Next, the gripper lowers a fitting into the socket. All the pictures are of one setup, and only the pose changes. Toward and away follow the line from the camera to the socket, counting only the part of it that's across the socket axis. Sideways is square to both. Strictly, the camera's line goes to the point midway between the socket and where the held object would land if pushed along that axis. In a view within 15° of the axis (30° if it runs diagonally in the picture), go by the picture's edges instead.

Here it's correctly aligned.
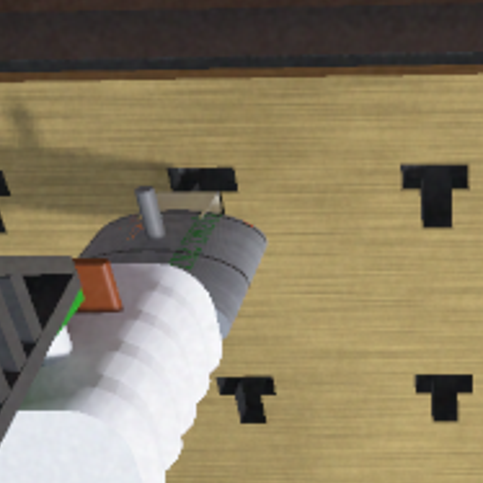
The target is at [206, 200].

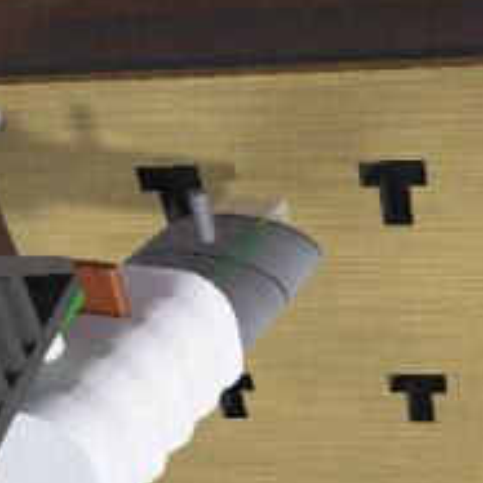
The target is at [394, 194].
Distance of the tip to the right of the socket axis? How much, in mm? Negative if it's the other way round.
-17
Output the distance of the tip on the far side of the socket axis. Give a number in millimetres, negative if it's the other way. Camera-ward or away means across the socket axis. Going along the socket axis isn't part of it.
14
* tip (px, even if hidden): [263, 225]
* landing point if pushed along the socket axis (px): [281, 199]

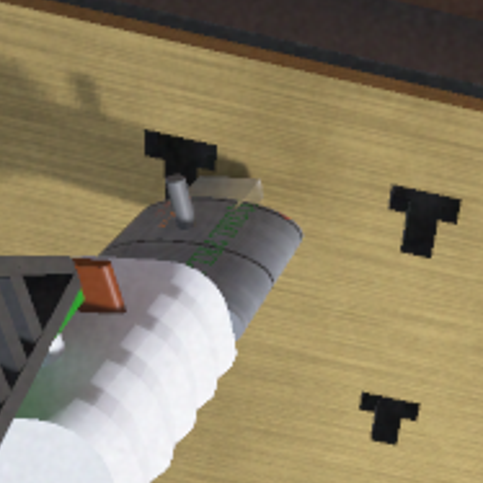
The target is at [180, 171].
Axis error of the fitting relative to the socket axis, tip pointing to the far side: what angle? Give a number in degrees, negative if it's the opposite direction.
-4
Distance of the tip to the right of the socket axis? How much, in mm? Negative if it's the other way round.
11
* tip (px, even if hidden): [237, 206]
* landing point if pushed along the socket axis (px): [241, 200]

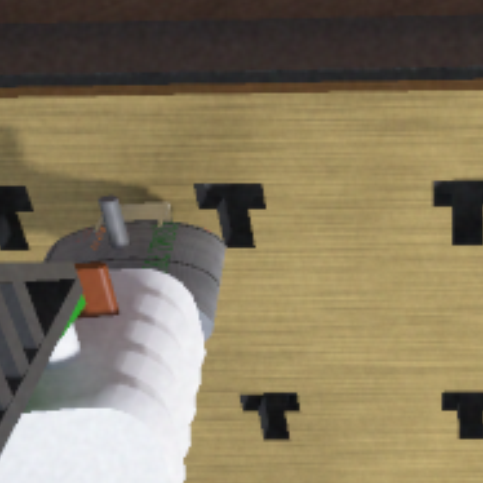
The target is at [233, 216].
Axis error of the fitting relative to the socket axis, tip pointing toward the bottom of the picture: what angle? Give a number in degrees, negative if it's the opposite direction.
1
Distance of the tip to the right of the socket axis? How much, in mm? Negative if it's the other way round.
-15
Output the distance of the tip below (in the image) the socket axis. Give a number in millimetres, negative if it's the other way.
1
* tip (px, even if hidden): [144, 232]
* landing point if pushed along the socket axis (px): [153, 219]

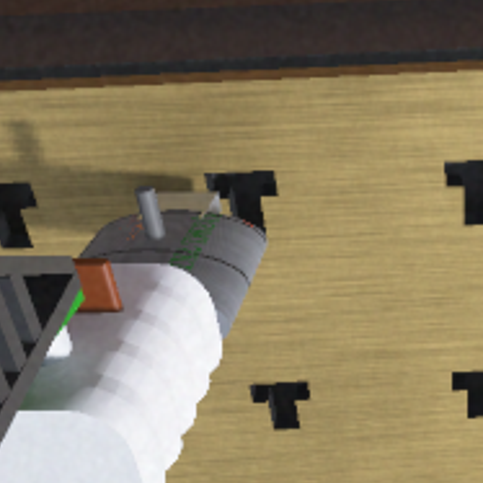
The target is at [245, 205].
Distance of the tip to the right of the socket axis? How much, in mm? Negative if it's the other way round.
-7
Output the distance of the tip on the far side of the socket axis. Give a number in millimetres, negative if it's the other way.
4
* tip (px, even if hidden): [194, 220]
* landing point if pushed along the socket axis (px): [198, 210]

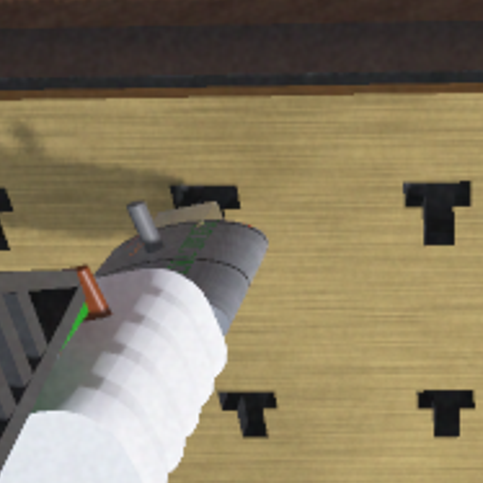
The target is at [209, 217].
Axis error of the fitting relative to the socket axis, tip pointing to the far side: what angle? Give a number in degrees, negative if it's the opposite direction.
0
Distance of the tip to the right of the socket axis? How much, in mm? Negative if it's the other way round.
0
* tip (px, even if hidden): [200, 234]
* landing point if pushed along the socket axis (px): [210, 217]
